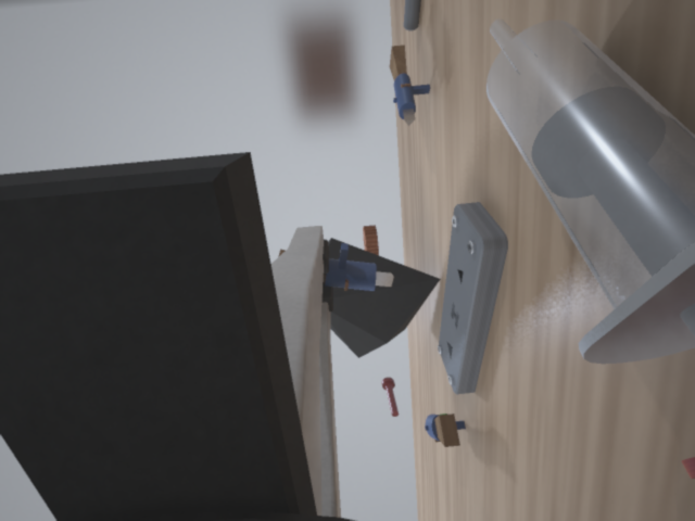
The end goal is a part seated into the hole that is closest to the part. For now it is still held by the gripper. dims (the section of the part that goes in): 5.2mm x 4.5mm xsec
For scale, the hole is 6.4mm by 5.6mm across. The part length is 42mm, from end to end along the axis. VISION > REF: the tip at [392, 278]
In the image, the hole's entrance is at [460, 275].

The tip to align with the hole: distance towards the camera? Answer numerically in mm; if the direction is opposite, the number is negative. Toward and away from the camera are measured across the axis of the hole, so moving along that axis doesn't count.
-0.6
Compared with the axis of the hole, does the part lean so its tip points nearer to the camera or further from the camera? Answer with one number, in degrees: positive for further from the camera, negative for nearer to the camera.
3
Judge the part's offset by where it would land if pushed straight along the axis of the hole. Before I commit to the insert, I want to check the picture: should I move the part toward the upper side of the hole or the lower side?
Move it toward the lower side in the picture.
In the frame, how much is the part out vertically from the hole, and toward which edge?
1.1 mm, toward the top edge
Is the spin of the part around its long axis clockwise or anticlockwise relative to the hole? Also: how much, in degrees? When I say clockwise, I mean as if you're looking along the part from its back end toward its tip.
Hard to tell from this view: probably between 30° clockwise and 5° anticlockwise. A closer look or another angle would help.
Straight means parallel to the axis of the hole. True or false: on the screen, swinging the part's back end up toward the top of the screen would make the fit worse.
True
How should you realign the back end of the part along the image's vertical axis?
Tilt it down
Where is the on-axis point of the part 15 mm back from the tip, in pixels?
[351, 274]
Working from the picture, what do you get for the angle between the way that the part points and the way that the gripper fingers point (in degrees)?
92
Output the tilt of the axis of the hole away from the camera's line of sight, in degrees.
72
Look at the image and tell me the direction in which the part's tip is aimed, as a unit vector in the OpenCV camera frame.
[0.99, 0.11, 0.05]
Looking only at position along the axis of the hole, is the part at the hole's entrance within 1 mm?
no
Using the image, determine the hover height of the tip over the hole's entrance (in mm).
25.1
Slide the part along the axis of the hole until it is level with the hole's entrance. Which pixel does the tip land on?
[460, 271]
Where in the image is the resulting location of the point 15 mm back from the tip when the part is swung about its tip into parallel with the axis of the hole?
[351, 283]
